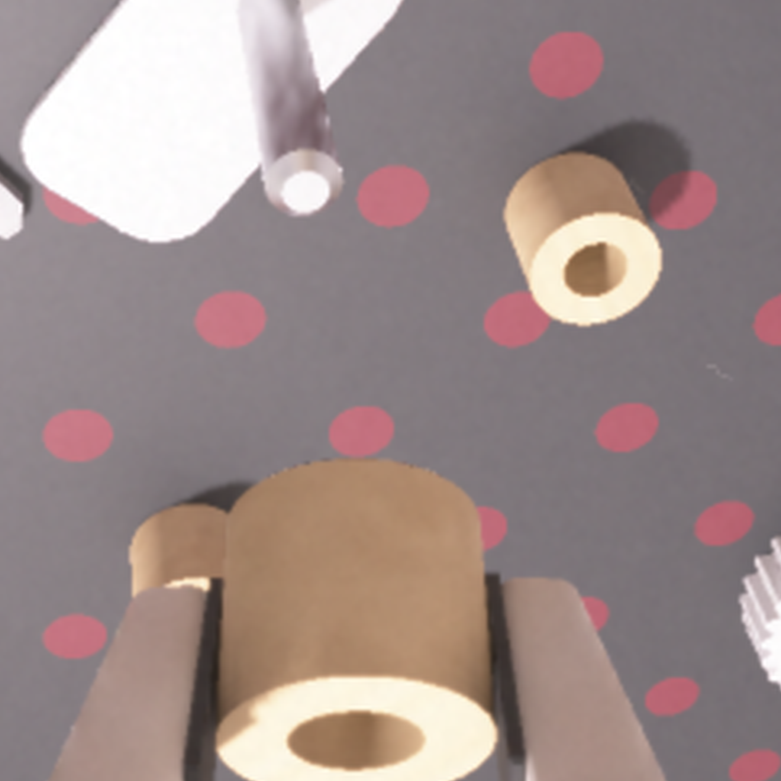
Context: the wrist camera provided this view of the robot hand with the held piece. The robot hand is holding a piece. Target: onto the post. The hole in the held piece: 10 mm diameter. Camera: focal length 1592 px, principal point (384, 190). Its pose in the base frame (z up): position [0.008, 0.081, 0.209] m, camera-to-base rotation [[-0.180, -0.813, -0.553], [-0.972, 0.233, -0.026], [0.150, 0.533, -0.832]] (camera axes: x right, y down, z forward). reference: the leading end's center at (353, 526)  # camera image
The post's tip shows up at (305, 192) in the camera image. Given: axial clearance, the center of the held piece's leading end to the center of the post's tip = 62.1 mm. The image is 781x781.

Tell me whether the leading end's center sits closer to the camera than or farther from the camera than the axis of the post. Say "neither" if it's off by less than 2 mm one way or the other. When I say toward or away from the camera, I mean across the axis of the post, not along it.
Closer
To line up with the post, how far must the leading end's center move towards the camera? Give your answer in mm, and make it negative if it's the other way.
-8.6
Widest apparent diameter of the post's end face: 46 px
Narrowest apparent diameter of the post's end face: 38 px
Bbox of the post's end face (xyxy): [282, 172, 328, 211]
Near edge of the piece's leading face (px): (334, 456)
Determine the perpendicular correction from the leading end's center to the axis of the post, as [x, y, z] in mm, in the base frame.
[-8.7, -1.3, 0.0]
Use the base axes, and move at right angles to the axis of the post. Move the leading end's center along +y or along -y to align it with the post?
-y
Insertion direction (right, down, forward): [-0.15, -0.53, 0.83]
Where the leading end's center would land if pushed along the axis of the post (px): (278, 131)
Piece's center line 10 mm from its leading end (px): (355, 643)
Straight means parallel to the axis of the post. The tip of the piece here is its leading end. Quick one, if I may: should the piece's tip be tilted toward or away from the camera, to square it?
Away
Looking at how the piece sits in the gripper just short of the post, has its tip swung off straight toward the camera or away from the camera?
Its tip has swung 13° toward the camera.
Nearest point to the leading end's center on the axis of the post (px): (388, 597)
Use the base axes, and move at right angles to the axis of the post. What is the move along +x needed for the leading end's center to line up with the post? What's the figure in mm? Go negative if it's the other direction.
-8.7
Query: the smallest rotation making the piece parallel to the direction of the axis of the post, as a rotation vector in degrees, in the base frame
[10, 13, 0]
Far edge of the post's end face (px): (309, 210)
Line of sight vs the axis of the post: 33 degrees
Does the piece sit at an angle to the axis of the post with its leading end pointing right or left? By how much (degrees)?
9 degrees right
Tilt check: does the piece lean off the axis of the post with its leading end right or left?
Right
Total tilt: 16 degrees
